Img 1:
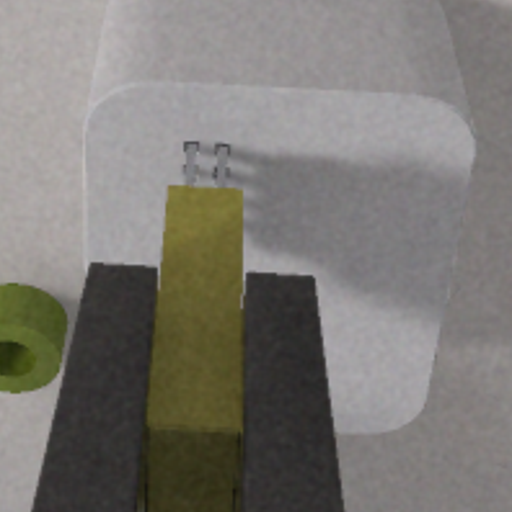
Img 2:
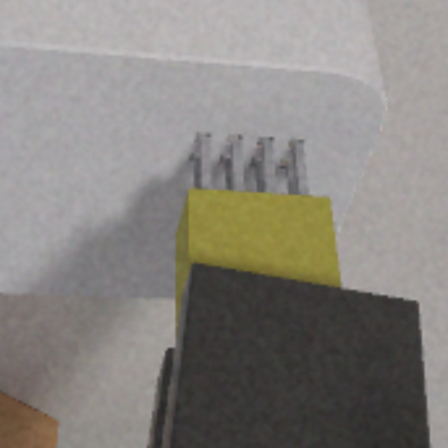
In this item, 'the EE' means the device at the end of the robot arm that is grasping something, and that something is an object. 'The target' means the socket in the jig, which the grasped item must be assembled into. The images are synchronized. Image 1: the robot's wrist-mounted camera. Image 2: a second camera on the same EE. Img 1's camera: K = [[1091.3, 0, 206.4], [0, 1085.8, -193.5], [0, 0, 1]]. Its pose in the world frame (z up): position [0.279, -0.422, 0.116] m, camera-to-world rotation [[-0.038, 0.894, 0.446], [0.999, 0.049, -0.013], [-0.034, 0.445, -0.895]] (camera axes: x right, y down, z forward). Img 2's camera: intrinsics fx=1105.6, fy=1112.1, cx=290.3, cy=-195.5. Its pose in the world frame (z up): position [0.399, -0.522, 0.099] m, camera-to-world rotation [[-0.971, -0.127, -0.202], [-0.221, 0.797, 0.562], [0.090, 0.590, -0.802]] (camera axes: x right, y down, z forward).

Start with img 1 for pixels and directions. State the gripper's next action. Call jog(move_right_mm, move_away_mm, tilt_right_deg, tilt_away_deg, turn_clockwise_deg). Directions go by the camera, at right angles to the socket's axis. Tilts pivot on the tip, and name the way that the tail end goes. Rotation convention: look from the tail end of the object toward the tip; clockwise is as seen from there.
jog(0.0, 0.2, 0, 0, 0)
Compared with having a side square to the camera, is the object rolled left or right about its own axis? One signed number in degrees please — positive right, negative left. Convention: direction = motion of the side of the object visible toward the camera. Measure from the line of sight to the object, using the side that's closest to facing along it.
+0.2
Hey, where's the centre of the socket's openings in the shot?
[205, 182]
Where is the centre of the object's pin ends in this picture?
[205, 182]
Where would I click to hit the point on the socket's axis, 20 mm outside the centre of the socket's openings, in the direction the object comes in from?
[198, 334]
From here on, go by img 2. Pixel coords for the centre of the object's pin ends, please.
[248, 152]
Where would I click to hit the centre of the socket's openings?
[246, 151]
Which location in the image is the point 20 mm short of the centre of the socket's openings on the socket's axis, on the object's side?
[258, 326]
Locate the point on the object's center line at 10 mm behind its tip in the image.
[253, 234]
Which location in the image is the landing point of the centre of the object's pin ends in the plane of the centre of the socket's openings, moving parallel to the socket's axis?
[248, 151]
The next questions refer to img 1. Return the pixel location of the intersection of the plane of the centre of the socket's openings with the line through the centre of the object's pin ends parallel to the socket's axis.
[205, 181]
